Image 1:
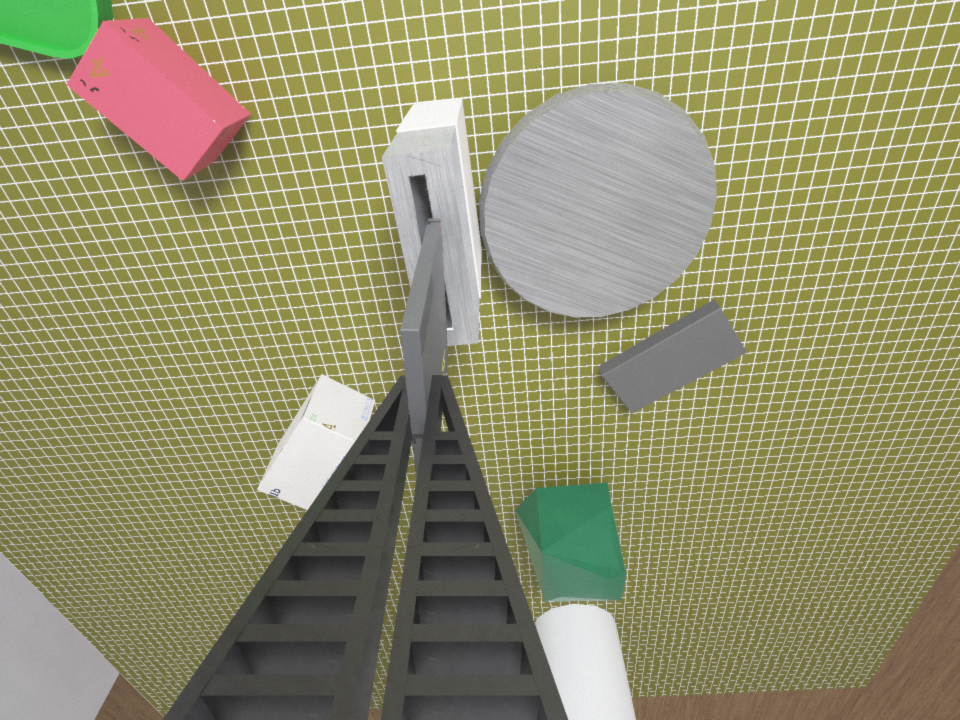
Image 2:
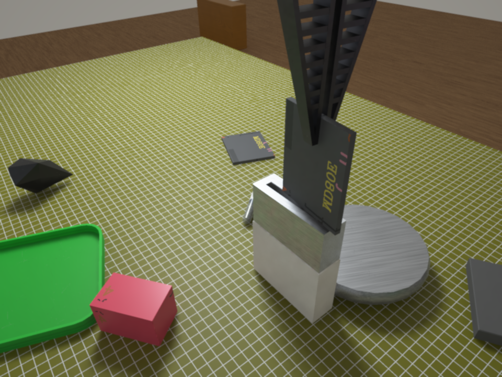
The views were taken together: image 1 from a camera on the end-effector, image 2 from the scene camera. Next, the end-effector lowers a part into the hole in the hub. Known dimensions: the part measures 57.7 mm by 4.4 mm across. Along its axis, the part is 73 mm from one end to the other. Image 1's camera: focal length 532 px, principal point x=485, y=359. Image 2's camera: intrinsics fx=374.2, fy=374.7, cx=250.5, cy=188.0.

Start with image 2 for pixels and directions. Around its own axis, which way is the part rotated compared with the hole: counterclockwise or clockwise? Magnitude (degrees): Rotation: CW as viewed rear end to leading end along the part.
7 deg clockwise

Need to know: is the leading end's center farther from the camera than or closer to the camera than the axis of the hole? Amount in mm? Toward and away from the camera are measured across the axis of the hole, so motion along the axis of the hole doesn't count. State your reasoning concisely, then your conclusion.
Image 2: leading end at x=309, y=210, hole at x=295, y=201
Image 1: leading end at x=439, y=293, hole at x=432, y=259
Let g be the gap along the axis, d the offset away from image 2's camera, and s the offset to the right in image 2
s ≈ 10.3 mm
In image 2 it looks -5.7 mm out along the axis: 0.79 g + 0.62 d - 0.01 s = -5.7
In image 1 it looks 11.8 mm out along the axis: 0.41 g - 0.81 d + 0.42 s = 11.8
Solving: g = 0.1 mm, d = -9.2 mm
So: 9.2 mm closer
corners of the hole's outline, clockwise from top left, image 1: x=408, y=177, x=424, y=175, x=452, y=328, x=438, y=329
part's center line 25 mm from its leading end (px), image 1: x=433, y=328
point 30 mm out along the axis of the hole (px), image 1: x=424, y=299
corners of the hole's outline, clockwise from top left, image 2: x=266, y=184, x=271, y=181, x=328, y=220, x=322, y=223
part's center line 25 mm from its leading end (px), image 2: x=311, y=181
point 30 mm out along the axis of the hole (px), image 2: x=297, y=166
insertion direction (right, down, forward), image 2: [0.02, 0.80, 0.59]
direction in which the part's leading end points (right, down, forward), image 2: [0.02, 0.80, 0.59]
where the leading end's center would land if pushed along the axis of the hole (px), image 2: x=309, y=210
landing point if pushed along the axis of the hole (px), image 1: x=439, y=293
